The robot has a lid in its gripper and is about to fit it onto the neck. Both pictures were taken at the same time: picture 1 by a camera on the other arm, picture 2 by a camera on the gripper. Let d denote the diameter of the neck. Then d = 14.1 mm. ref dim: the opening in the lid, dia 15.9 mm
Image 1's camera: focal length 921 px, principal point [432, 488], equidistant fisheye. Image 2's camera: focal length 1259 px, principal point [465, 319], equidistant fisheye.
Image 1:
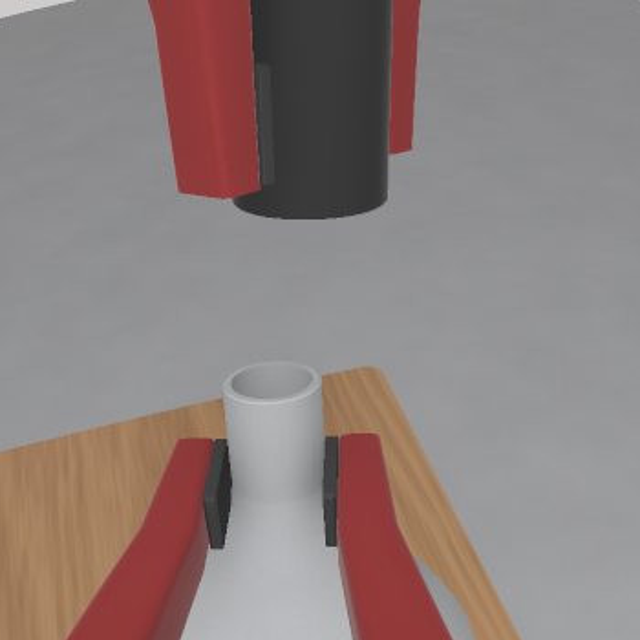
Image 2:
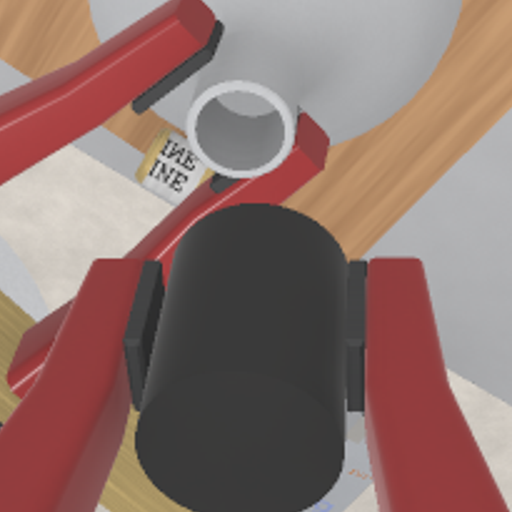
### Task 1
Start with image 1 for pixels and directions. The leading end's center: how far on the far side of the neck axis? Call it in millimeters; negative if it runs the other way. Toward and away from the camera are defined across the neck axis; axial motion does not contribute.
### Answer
0.1
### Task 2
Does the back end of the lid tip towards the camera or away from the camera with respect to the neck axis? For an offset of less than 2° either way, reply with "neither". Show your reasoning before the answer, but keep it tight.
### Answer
If it were straight, the lid would be seen about 76° from end-on
It's seen about 75° from end-on
Its back end leans 76 - 75 = 1° towards the camera, so its leading end points away from the camera
Answer: neither
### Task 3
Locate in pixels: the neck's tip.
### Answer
[271, 380]
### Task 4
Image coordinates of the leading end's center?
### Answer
[310, 199]
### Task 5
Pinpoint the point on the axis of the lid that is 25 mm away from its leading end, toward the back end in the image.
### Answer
[310, 8]
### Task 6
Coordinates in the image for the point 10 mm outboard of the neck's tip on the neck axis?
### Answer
[267, 314]
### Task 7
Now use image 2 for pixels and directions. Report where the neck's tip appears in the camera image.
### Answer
[240, 131]
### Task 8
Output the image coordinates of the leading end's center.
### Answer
[260, 277]
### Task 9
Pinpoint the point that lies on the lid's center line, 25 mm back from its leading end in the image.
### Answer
[241, 432]
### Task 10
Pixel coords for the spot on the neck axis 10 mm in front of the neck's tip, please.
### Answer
[231, 170]
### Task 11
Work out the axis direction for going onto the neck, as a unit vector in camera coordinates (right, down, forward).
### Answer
[-0.05, -0.60, 0.80]
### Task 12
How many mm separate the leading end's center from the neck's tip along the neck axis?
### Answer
25.7 mm
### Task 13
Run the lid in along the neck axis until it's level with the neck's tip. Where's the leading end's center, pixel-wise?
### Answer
[277, 162]
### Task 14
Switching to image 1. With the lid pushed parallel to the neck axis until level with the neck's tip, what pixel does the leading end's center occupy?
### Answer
[317, 377]
